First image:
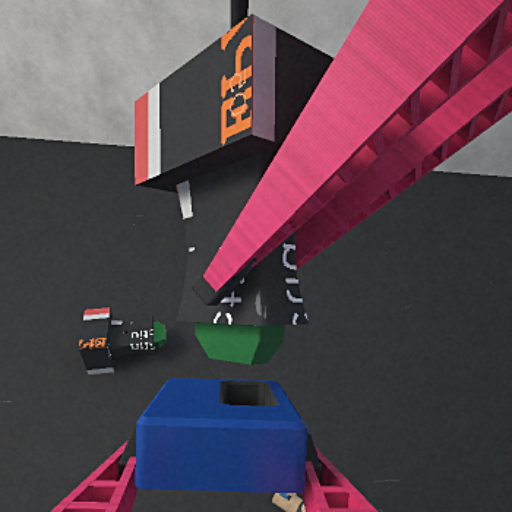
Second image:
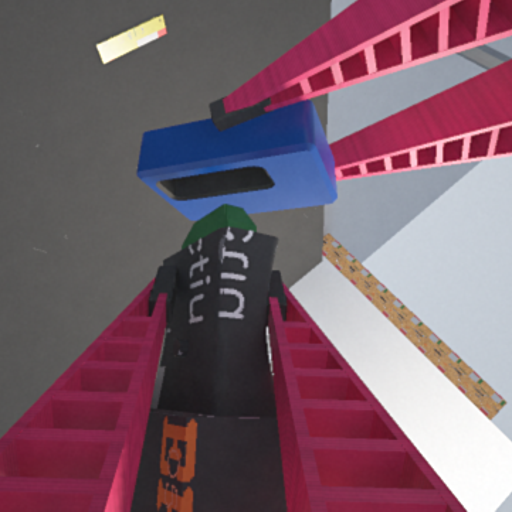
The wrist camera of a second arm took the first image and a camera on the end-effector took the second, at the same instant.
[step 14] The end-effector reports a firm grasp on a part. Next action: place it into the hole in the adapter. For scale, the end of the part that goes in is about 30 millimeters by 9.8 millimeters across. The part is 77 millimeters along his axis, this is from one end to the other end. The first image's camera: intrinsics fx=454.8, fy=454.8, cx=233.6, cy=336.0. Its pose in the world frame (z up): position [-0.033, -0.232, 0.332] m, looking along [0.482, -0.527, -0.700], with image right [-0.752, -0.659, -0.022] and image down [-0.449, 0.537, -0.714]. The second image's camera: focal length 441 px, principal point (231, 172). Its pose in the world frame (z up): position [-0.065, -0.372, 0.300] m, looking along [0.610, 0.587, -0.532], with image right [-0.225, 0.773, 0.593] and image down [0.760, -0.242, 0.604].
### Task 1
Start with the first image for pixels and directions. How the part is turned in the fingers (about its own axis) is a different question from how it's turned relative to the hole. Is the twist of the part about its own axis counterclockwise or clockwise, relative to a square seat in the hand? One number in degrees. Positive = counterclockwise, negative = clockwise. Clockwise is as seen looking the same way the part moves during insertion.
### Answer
-28

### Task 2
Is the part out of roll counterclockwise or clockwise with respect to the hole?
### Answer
counterclockwise

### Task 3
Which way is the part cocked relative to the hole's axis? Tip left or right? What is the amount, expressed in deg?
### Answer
right, 2°

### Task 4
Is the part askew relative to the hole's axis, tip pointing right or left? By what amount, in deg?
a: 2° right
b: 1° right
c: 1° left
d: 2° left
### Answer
a
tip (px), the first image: (237, 360)
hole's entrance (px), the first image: (246, 391)
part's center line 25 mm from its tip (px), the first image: (237, 274)
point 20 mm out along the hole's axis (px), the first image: (248, 323)
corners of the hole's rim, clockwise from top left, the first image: (223, 380), (264, 382), (275, 405), (222, 403)
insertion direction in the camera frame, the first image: [-0.03, 1.00, 0.08]
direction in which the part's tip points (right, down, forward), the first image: [-0.01, 1.00, 0.07]
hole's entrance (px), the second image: (214, 184)
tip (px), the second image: (217, 215)
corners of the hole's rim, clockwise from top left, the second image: (155, 182), (260, 166), (274, 186), (176, 200)
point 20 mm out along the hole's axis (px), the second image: (211, 246)
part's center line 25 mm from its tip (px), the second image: (213, 299)
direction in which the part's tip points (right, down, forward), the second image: [0.03, -0.89, 0.45]
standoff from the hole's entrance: 9.2 mm
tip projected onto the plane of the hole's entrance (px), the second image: (218, 189)
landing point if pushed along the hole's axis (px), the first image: (236, 391)
